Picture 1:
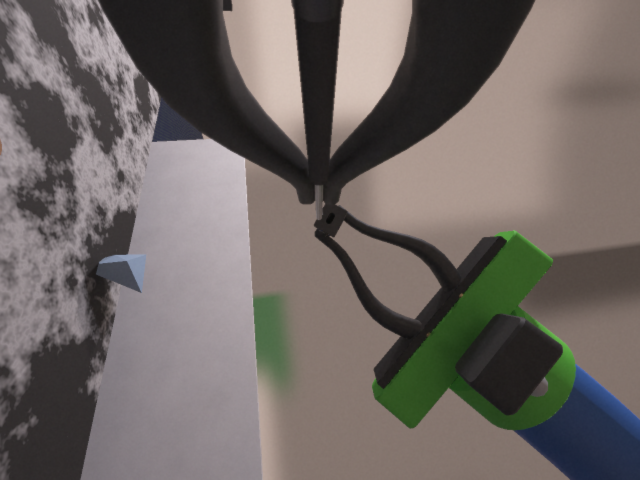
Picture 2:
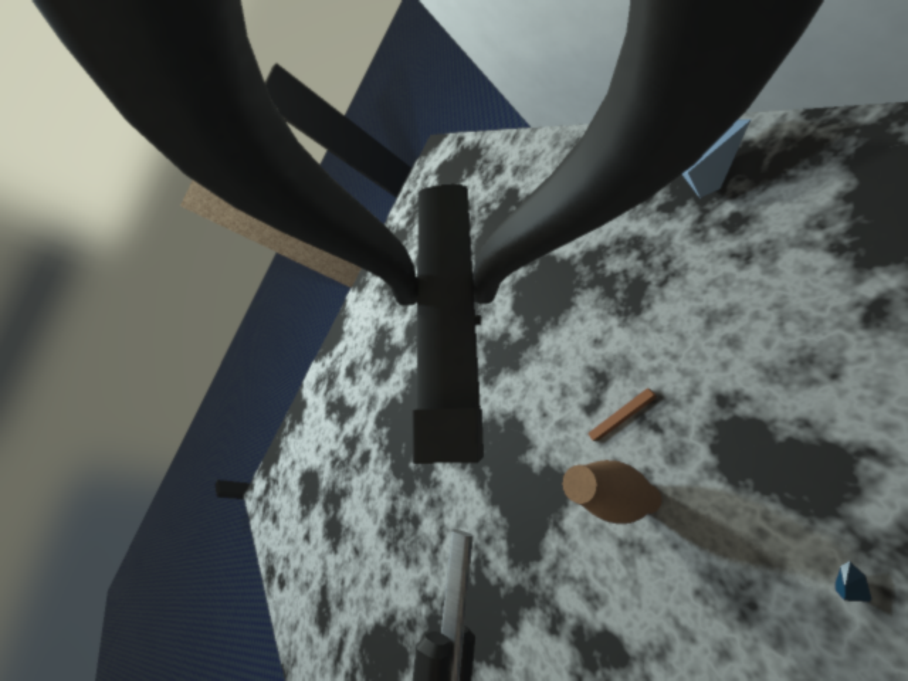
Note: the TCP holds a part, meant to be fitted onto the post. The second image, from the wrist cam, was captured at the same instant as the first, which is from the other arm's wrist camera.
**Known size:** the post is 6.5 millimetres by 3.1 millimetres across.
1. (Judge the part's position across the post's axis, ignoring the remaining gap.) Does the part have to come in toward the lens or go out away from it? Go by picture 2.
out

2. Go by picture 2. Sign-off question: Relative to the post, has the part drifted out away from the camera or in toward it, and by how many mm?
In toward the camera, 4.1 mm

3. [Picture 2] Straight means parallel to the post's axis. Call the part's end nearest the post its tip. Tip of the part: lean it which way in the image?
Left

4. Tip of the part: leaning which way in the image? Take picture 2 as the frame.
Right

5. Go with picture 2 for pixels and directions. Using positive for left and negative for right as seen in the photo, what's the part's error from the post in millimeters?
+5.3 mm

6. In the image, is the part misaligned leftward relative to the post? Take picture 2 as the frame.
Yes

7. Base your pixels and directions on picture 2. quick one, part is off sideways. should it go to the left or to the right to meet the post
to the right
